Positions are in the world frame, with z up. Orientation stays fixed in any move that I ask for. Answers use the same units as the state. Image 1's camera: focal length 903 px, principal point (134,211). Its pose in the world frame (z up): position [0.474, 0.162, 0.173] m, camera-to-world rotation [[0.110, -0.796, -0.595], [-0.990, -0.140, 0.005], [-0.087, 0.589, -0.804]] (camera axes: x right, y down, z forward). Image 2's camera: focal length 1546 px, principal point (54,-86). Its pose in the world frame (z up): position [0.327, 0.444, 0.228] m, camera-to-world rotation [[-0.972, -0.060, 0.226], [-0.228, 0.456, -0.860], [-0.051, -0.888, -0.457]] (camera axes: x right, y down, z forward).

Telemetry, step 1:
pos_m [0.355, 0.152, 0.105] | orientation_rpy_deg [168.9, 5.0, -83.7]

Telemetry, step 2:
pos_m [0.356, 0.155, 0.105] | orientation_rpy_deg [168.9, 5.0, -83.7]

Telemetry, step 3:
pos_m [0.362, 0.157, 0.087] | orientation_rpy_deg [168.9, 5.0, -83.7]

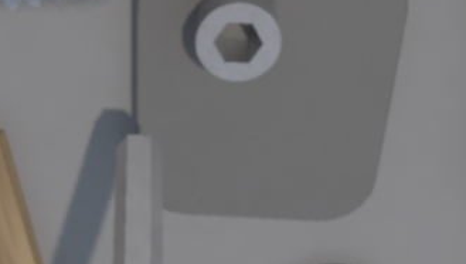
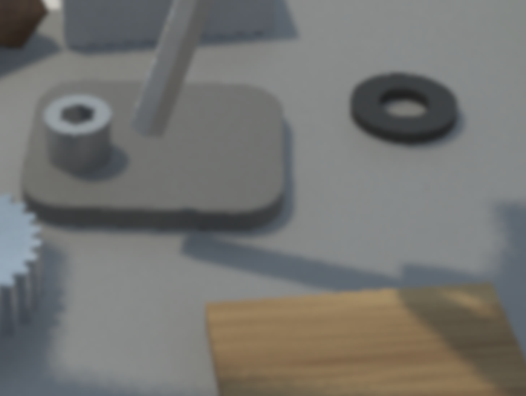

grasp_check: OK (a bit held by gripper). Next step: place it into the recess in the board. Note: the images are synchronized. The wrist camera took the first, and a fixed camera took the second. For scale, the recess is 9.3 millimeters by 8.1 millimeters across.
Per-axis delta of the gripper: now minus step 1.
[0.007, 0.005, -0.018]
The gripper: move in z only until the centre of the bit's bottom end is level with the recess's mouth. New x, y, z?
[0.362, 0.157, 0.078]
